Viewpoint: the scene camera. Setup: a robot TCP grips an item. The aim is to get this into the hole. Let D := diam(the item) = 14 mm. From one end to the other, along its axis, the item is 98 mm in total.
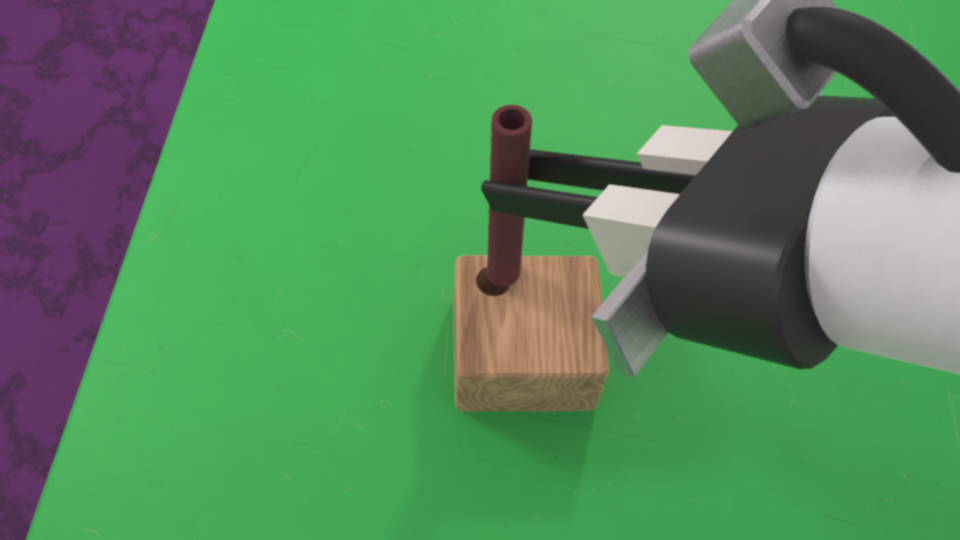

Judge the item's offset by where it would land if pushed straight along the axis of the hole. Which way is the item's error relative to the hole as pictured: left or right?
Right
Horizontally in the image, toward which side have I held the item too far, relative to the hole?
The right.
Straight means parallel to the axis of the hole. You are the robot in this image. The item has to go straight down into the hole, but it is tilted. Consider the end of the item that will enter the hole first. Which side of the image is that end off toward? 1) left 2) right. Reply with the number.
2
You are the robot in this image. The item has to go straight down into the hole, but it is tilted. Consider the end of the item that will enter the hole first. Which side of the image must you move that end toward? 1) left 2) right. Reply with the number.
1
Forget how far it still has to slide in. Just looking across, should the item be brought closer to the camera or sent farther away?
closer
